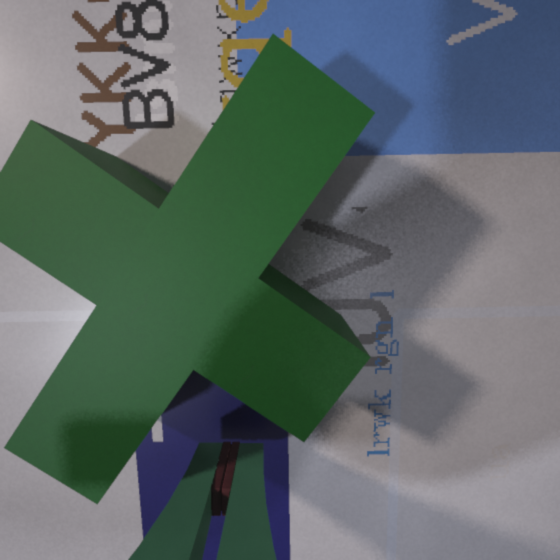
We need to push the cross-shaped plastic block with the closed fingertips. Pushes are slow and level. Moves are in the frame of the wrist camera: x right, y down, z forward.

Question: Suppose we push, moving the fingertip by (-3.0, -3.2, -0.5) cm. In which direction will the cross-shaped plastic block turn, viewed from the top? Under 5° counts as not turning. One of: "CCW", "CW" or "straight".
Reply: CW

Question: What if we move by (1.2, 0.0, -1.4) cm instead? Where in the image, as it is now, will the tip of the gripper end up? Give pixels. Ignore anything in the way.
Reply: (285, 488)

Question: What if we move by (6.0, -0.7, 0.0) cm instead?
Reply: (502, 421)
